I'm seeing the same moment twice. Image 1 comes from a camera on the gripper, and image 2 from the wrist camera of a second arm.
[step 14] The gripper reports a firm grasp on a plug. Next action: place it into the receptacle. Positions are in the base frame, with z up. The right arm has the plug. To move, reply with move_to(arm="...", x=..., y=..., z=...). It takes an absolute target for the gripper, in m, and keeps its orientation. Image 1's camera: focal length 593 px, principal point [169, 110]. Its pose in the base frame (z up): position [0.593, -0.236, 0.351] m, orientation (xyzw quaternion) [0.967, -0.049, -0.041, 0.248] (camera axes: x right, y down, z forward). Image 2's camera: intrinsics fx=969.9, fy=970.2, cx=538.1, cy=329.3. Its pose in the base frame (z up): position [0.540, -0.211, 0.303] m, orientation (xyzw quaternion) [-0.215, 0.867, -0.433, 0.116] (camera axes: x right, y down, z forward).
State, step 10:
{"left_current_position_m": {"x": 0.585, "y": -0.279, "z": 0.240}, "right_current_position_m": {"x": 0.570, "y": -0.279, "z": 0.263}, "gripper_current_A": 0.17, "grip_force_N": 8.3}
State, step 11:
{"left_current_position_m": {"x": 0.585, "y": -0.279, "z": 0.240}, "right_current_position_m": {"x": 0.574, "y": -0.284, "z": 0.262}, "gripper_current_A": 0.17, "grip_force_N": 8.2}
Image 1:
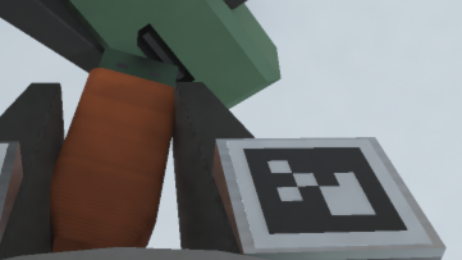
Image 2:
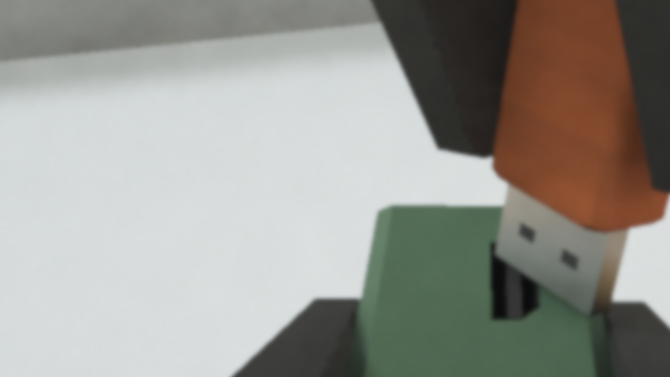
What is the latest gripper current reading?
0.17 A

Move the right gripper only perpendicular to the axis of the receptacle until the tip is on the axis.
move_to(arm="right", x=0.578, y=-0.283, z=0.262)

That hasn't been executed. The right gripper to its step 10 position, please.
move_to(arm="right", x=0.570, y=-0.279, z=0.263)

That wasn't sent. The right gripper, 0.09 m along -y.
move_to(arm="right", x=0.574, y=-0.374, z=0.262)
